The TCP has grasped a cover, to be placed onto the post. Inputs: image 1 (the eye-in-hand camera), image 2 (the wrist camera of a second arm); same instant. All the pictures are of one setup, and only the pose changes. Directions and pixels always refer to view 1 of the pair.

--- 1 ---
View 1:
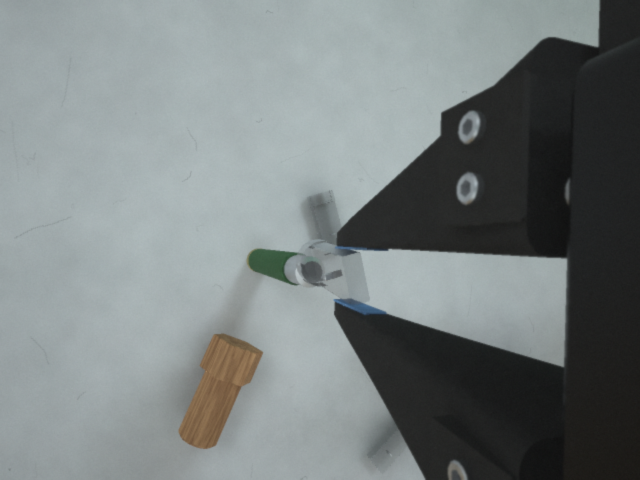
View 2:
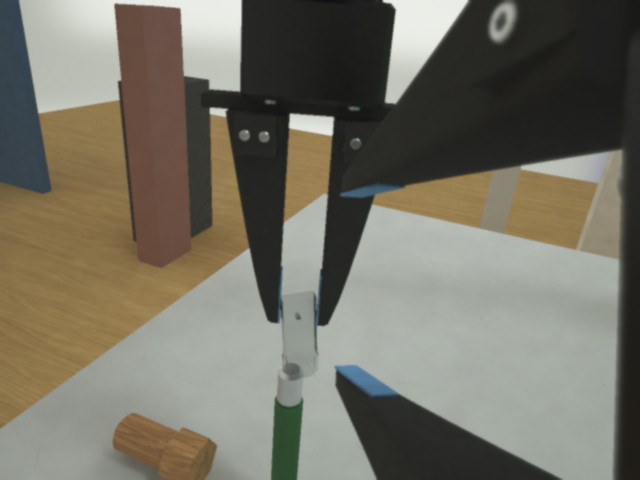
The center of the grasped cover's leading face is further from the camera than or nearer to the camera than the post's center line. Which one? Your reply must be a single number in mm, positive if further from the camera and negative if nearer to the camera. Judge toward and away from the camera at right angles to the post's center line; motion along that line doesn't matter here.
0

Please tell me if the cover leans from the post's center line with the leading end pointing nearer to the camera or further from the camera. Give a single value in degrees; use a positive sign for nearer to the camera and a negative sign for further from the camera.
-2

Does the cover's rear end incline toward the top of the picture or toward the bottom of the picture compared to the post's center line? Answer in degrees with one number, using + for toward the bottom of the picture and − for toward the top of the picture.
5
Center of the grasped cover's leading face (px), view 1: [316, 261]
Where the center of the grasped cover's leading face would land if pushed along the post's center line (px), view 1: [314, 261]
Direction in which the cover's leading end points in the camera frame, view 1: [-0.31, -0.09, 0.95]
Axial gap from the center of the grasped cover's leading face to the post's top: 3 mm

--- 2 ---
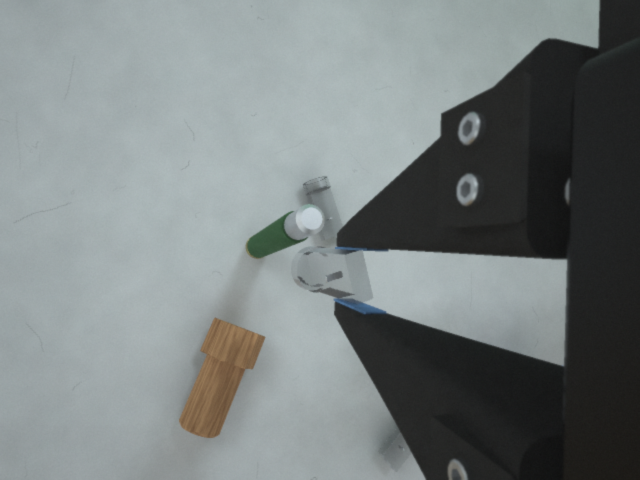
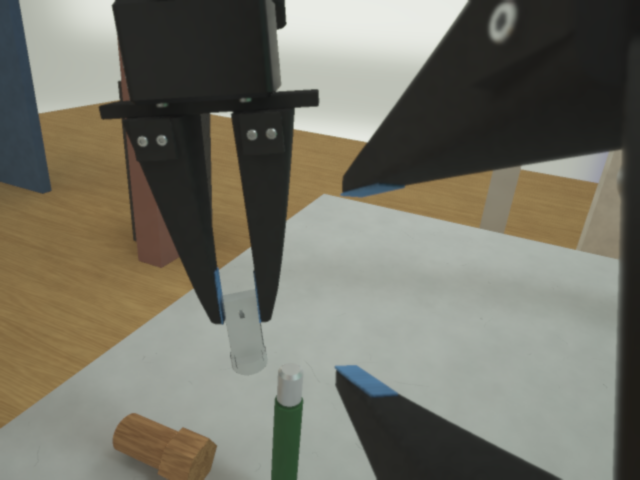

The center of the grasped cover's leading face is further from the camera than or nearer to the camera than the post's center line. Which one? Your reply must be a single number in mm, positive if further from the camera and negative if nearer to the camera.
-9

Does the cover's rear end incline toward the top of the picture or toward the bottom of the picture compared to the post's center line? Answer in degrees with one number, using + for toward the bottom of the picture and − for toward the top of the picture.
8
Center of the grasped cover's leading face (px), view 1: [311, 268]
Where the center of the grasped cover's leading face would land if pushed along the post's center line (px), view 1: [310, 268]
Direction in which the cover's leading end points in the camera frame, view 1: [-0.39, 0.00, 0.92]
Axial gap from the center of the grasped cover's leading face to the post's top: 1 mm

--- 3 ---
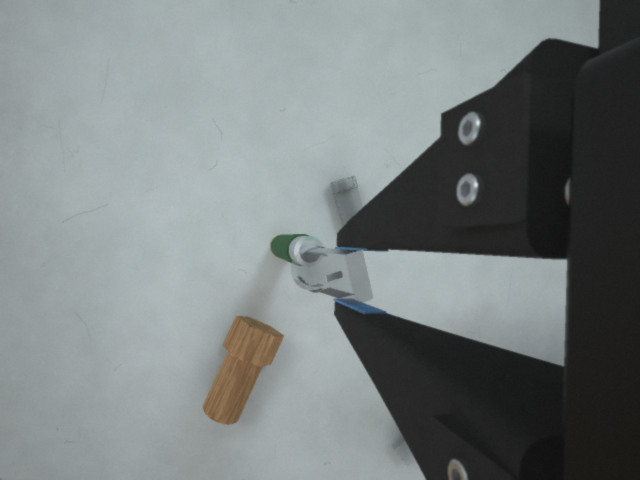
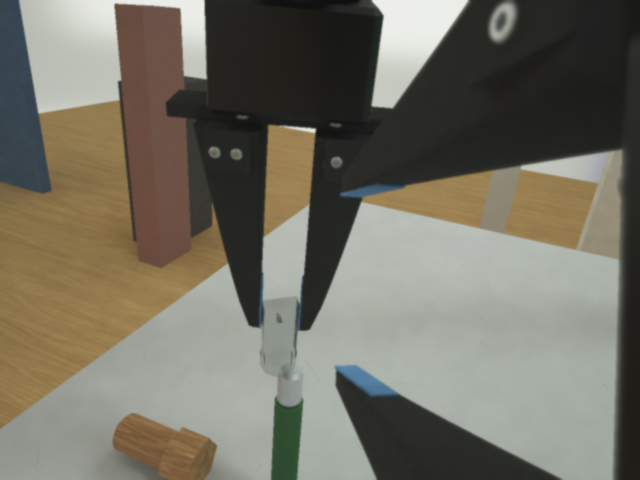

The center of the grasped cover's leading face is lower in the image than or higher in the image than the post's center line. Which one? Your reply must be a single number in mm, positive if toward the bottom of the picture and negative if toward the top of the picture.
7

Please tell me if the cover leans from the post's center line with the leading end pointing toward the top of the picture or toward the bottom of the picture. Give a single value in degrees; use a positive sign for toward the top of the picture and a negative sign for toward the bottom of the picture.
0

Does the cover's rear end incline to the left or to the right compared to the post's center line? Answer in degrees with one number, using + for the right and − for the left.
11
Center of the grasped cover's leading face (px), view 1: [311, 268]
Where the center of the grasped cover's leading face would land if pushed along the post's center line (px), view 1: [309, 267]
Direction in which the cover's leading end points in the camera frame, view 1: [-0.39, 0.00, 0.92]
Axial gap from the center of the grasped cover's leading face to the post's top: 4 mm

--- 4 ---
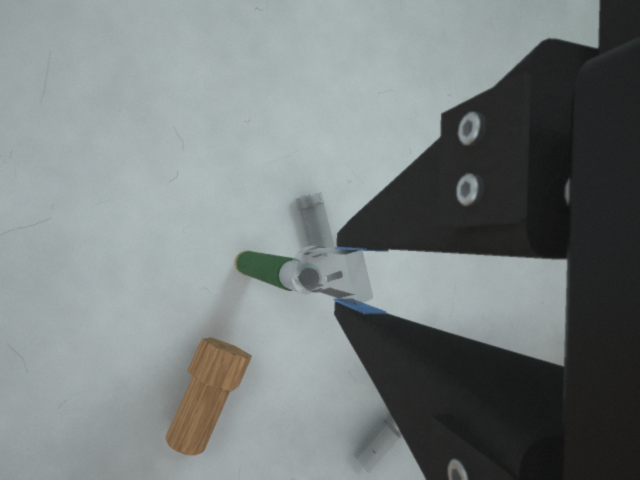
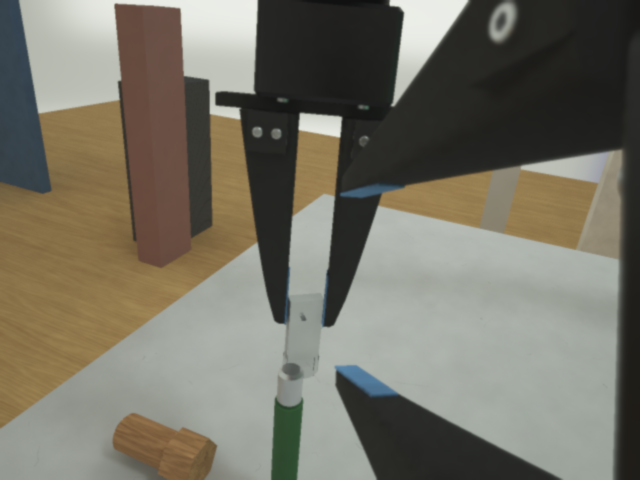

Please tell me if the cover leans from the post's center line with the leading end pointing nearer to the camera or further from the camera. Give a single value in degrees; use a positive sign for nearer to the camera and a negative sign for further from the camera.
-2

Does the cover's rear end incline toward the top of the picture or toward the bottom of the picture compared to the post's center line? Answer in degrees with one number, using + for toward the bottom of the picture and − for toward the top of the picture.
0
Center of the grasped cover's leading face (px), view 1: [311, 268]
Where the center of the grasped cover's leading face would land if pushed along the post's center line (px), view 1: [310, 267]
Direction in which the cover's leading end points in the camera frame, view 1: [-0.39, 0.00, 0.92]
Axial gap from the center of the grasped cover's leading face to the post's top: 2 mm

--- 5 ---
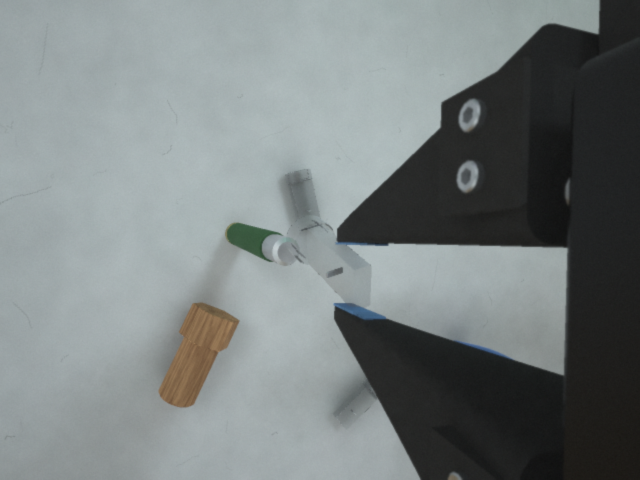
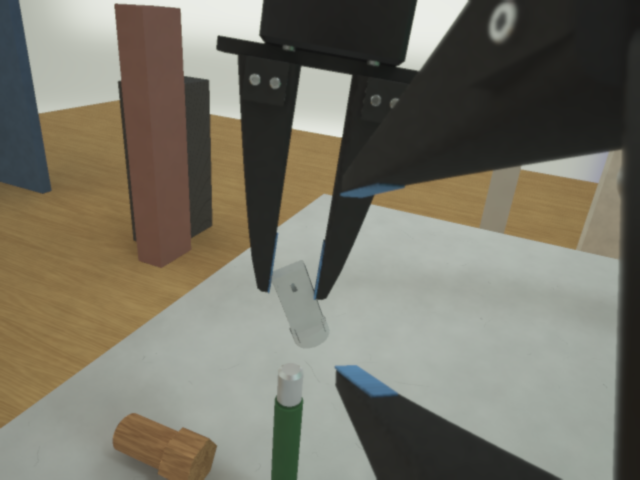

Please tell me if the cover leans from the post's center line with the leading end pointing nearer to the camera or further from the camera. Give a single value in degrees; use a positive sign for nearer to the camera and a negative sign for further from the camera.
11

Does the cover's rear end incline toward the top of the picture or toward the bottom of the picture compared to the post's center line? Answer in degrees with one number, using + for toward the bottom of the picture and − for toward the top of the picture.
17
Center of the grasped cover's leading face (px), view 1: [306, 236]
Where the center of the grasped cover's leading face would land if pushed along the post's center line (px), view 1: [288, 231]
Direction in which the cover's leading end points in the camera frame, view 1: [-0.46, -0.42, 0.78]
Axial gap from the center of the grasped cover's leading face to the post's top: 23 mm

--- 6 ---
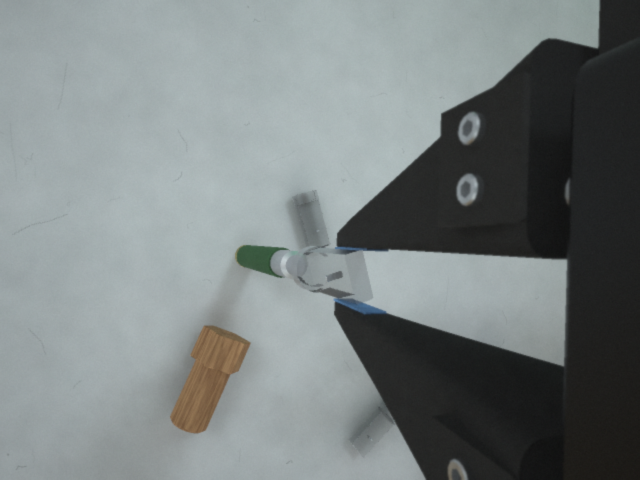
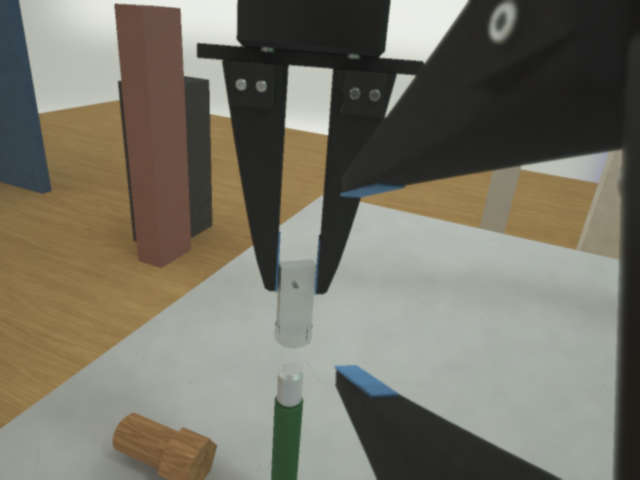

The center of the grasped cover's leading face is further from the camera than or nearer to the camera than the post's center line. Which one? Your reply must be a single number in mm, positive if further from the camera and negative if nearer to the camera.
0

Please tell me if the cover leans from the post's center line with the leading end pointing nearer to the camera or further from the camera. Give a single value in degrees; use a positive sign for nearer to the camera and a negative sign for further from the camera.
0

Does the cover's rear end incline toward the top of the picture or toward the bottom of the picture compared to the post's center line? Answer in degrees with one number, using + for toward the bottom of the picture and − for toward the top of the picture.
0
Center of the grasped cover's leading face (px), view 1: [311, 268]
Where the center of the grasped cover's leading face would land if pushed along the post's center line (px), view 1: [295, 265]
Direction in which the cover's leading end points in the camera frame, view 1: [-0.39, 0.00, 0.92]
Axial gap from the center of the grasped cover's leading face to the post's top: 22 mm
